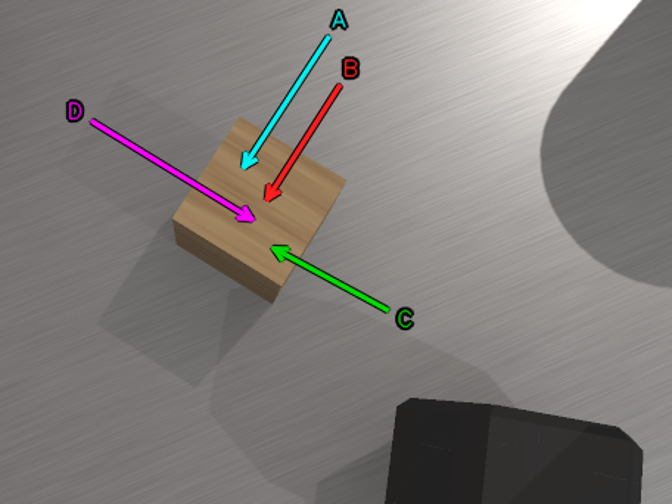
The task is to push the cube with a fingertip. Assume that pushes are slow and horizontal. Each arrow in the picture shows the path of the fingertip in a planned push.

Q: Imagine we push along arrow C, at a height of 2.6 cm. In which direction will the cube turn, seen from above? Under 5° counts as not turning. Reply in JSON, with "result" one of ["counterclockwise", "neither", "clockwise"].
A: {"result": "clockwise"}
